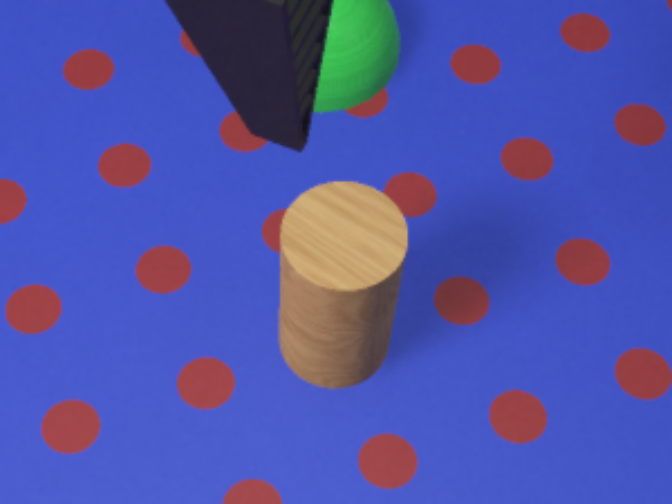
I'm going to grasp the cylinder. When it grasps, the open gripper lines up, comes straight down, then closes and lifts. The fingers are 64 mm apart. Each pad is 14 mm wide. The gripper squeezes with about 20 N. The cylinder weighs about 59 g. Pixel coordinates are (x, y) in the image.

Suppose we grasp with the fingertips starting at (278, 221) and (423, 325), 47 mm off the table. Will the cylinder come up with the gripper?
Yes.
